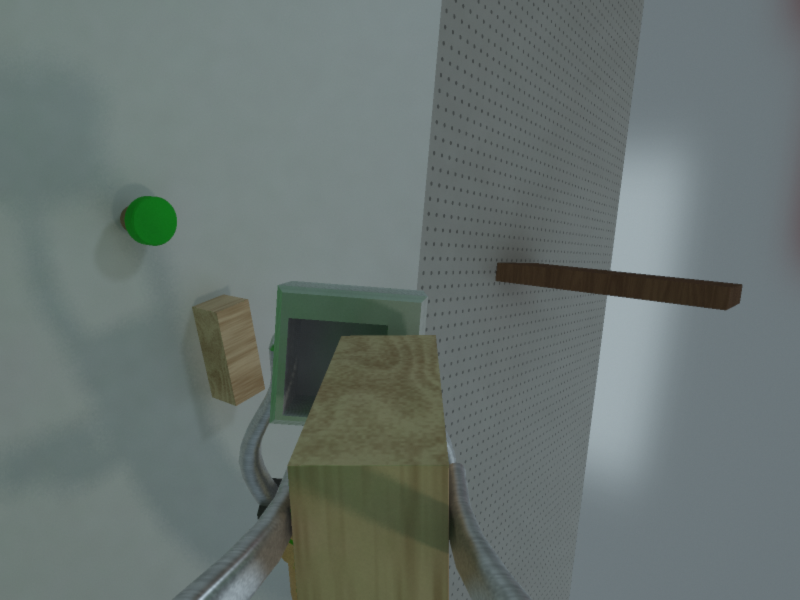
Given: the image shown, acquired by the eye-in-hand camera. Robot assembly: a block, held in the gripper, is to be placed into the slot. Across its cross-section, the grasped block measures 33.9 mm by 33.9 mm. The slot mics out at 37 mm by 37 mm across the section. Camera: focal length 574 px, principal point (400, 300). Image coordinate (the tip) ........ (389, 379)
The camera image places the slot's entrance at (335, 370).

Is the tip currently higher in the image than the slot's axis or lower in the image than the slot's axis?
lower
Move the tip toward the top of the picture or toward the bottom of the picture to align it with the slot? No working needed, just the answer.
up
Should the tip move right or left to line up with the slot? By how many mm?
left, 20.5 mm
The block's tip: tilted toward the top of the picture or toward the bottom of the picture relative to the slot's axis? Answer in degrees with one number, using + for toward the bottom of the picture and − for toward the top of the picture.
-9
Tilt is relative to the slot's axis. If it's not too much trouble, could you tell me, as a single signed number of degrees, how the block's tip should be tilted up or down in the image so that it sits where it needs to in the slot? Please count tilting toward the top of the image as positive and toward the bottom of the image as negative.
-9°
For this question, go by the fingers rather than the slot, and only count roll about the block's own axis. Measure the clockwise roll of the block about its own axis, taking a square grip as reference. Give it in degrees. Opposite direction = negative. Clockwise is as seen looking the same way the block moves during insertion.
-3
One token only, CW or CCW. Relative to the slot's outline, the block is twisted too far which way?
CCW
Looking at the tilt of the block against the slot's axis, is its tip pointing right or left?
right
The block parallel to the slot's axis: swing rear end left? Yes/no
no
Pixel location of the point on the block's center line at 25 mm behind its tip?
(386, 408)
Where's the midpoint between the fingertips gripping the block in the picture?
(377, 474)
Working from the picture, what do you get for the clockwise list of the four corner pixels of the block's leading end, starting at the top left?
(341, 335), (435, 334), (436, 421), (345, 422)
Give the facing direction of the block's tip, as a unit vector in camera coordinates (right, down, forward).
[0.03, -0.25, 0.97]
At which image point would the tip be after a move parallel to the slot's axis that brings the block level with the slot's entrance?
(389, 376)
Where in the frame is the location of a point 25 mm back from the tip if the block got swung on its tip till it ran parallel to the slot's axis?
(389, 396)
